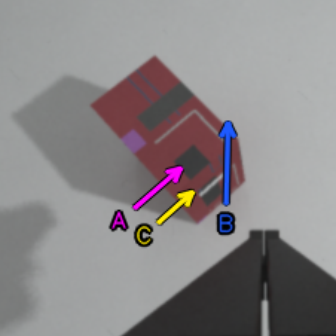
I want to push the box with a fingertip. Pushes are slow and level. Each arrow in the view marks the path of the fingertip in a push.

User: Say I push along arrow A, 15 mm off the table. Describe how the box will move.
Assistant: It slides along with almost no turn.
